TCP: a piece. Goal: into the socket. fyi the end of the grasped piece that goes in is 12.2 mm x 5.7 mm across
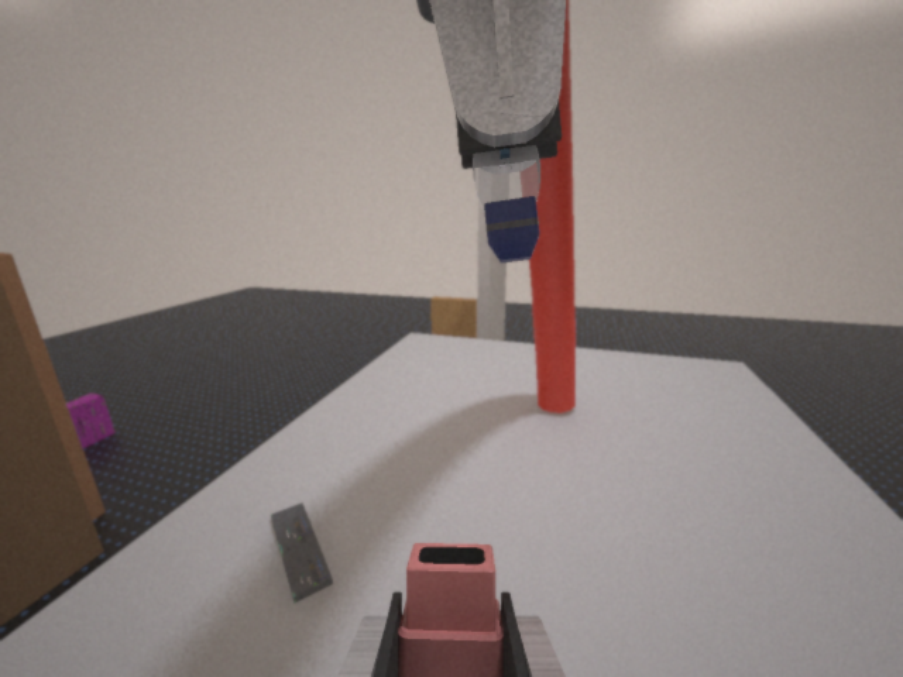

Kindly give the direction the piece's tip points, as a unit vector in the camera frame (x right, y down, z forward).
[0.10, 0.99, -0.05]

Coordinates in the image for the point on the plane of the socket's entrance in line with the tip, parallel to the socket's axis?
[517, 539]

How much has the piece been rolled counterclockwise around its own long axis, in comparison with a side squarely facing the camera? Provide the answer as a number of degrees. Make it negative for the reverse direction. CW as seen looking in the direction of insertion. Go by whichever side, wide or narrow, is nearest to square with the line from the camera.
3

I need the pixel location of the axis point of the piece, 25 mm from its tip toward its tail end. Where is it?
[504, 158]

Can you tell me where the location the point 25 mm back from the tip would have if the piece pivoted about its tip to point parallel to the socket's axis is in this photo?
[514, 157]

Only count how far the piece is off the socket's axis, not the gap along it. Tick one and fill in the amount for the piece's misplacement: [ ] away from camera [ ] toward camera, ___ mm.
Away from camera, 9 mm

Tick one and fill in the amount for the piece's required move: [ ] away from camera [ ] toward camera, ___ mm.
Toward camera, 9 mm

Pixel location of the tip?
[515, 259]

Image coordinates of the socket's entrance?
[451, 555]

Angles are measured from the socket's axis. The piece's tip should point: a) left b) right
a

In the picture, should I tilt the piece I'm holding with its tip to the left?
Yes

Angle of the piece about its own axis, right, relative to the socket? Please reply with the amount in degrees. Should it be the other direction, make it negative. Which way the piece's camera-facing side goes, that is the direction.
-5

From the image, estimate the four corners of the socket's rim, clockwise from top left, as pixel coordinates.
[420, 546], [484, 547], [485, 564], [416, 563]
